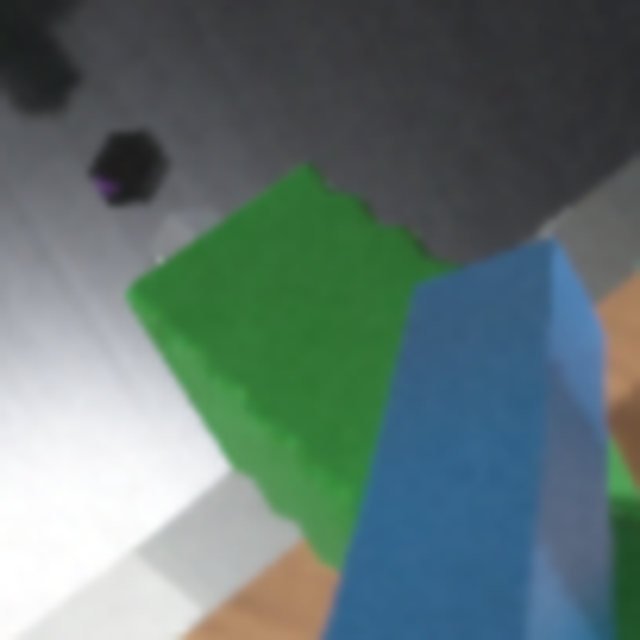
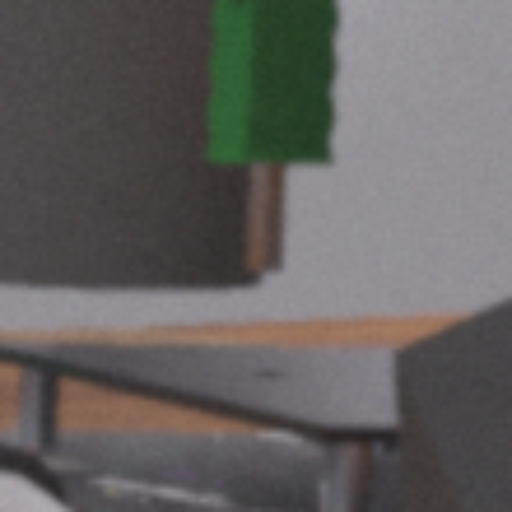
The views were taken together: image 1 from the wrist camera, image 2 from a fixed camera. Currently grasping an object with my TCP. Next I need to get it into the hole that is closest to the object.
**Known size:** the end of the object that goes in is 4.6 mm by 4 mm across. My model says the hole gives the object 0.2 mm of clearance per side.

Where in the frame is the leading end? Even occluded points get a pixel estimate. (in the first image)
[188, 245]

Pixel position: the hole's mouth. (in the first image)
[130, 168]

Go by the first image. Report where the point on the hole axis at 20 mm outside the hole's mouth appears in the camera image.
[264, 259]

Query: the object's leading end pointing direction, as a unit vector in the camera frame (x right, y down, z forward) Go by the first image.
[-0.49, -0.15, 0.86]

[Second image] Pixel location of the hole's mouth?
[269, 374]

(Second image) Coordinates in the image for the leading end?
[265, 270]

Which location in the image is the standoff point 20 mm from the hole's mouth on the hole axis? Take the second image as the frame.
[279, 204]

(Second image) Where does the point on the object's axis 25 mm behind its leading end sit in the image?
[274, 56]

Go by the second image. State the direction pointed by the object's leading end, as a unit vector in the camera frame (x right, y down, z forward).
[-0.03, 1.00, 0.08]

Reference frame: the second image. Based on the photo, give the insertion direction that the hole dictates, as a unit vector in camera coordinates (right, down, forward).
[-0.04, 0.99, 0.11]

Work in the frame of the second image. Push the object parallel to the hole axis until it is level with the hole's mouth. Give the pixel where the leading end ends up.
[259, 373]

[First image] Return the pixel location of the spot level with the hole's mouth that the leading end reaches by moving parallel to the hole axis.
[112, 191]

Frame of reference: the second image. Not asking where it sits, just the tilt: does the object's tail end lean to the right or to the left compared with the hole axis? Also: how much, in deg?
Left, 0.9 degrees

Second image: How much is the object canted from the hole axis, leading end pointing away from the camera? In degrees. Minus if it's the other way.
-1.8

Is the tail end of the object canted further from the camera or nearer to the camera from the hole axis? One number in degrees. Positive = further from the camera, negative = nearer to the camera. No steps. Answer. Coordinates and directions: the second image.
+1.8

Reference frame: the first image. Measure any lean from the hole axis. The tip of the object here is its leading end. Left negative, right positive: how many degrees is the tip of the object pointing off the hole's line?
1.8°

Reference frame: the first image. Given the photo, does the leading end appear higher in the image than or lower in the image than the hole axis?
Lower

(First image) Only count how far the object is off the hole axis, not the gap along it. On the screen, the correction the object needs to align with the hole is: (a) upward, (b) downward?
(a) upward
